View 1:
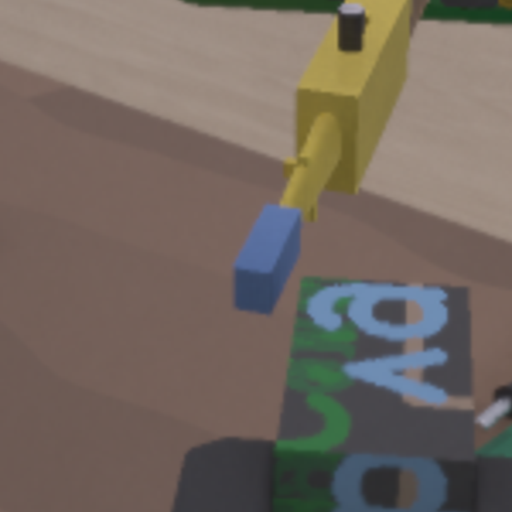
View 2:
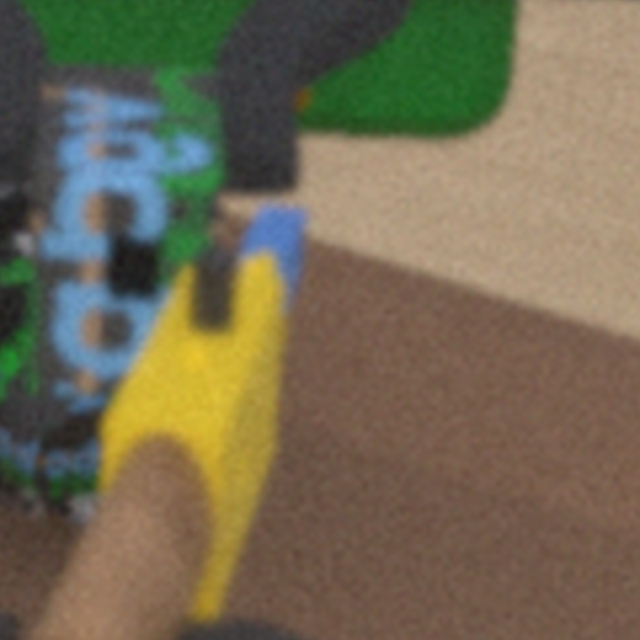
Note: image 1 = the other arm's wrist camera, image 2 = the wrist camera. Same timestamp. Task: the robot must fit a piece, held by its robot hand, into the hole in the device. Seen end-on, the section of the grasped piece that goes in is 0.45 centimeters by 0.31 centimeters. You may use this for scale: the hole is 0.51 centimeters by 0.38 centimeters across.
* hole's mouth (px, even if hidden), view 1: (372, 348)
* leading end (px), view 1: (251, 291)
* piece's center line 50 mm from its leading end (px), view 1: (390, 13)
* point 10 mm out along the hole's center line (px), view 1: (377, 281)
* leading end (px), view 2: (282, 236)
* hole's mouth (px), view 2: (133, 269)
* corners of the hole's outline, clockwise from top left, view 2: (108, 235), (162, 237), (159, 303), (105, 301)
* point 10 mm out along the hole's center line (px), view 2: (132, 335)
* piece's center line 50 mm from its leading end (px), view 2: (142, 564)
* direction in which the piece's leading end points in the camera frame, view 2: [0.23, -0.24, 0.94]
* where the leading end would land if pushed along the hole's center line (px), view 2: (280, 227)
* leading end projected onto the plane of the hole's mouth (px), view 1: (249, 302)

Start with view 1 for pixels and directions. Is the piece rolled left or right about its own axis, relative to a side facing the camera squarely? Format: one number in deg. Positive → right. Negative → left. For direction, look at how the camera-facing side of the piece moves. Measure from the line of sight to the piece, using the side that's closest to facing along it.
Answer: -21

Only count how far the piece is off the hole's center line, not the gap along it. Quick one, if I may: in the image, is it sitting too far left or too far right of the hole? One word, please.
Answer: left

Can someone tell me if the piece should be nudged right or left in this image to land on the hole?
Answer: It should be nudged right.

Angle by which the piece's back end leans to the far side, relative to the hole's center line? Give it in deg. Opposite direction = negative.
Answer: -7

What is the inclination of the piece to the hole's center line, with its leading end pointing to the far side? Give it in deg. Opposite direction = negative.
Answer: 7

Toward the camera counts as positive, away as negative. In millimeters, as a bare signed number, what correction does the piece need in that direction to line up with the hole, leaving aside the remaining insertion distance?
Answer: -3

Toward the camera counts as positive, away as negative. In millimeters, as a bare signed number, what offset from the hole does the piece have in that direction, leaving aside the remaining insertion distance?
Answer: 3

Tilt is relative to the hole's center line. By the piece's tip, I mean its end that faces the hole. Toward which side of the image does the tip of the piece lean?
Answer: Left

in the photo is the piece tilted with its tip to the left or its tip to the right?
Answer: left

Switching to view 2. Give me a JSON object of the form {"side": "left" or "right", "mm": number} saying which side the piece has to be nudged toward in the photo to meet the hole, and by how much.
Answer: {"side": "left", "mm": 10}

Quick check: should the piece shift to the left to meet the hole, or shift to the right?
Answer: It should shift to the left.

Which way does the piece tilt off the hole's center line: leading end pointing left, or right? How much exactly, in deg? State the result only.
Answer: right, 10°
